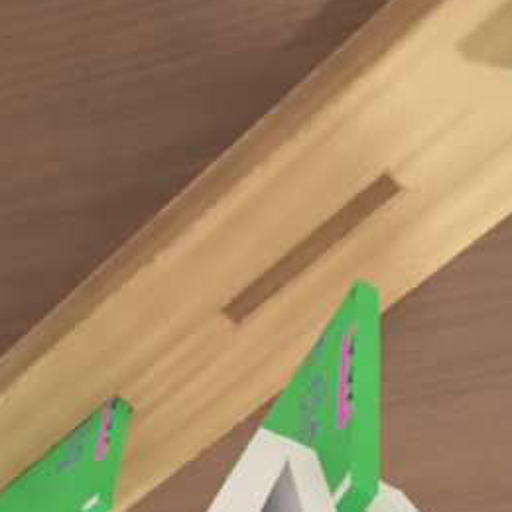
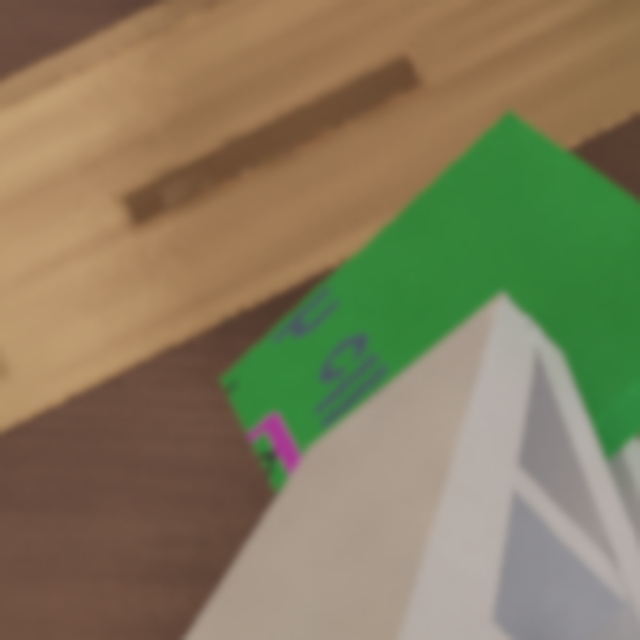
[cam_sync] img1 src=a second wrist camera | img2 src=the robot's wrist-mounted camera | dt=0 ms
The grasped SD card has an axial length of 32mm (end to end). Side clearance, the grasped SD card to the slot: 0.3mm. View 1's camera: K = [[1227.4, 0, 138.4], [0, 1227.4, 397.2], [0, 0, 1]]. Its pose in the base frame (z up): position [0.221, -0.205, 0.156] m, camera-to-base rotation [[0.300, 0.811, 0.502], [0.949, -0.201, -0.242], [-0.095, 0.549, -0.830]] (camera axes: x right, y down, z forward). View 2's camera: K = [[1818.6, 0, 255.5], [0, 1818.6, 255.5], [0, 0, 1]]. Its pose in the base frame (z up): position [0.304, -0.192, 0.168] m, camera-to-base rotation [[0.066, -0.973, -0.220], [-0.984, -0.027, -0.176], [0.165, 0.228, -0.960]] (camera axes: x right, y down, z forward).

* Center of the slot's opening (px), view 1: [307, 254]
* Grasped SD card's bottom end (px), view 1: [297, 388]
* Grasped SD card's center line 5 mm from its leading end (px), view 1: [294, 415]
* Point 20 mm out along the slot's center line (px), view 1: [311, 347]
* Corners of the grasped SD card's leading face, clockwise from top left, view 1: [357, 276], [378, 288], [244, 487], [225, 477]
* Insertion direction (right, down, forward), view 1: [0.09, -0.55, 0.83]
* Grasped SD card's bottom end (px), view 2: [373, 255]
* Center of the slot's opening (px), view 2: [274, 141]
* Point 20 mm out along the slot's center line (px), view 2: [327, 192]
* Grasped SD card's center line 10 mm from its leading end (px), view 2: [420, 311]
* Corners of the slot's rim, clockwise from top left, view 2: [121, 197], [410, 54], [424, 86], [137, 229]
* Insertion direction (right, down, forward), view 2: [-0.17, -0.23, 0.96]
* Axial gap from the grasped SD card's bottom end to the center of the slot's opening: 30 mm
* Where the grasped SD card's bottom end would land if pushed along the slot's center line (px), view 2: [285, 167]
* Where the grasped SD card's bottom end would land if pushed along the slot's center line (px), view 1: [294, 241]

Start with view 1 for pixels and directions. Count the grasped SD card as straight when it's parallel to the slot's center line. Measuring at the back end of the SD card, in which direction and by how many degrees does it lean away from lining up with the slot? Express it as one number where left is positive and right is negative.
+4°

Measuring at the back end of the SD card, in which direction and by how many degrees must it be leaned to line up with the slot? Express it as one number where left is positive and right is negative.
-4°

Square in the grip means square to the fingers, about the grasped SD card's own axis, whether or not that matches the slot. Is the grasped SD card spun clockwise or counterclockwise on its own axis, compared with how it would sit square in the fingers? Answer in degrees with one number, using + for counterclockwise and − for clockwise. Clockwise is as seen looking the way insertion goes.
0

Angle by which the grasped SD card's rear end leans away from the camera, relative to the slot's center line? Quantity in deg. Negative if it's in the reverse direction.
-4

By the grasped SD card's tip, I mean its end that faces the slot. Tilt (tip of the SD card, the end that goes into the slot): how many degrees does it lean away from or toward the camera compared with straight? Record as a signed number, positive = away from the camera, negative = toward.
4°

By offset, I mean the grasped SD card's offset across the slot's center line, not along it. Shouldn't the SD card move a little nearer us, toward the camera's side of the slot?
No

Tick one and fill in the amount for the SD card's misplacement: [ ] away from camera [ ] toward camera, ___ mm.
Toward camera, 2 mm

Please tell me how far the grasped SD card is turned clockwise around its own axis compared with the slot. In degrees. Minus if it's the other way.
-18

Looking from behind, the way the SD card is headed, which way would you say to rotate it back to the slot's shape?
Clockwise.
